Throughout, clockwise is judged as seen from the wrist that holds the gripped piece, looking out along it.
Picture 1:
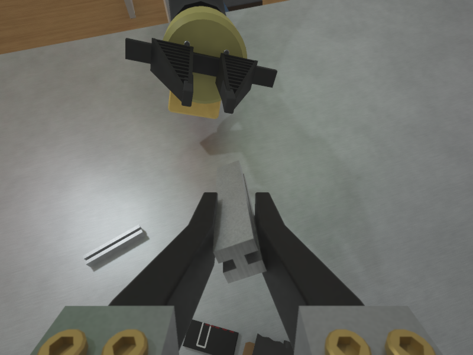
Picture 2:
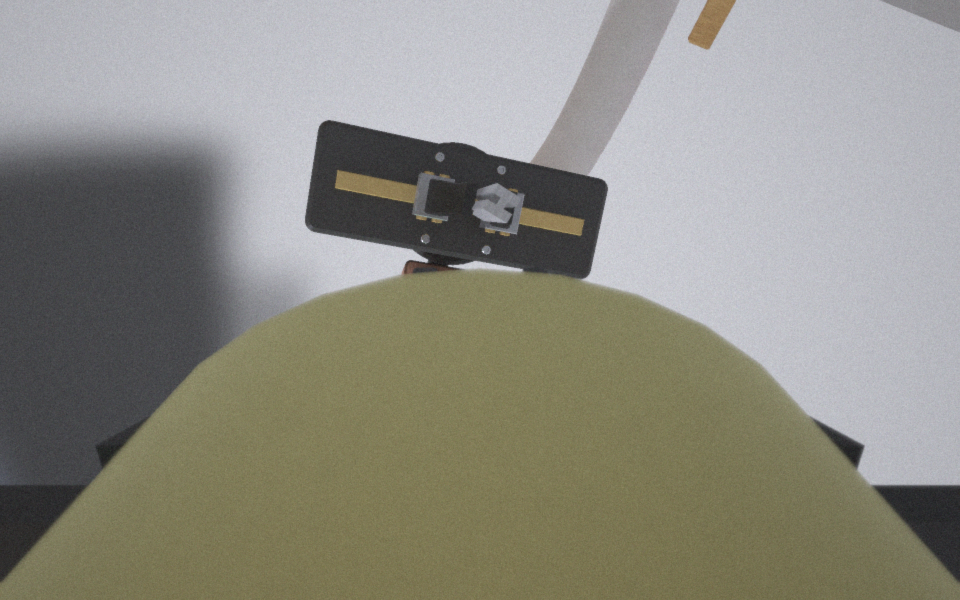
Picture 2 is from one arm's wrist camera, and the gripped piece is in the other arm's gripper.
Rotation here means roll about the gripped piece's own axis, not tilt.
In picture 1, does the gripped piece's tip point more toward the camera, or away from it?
Away

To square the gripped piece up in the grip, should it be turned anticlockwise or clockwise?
Clockwise
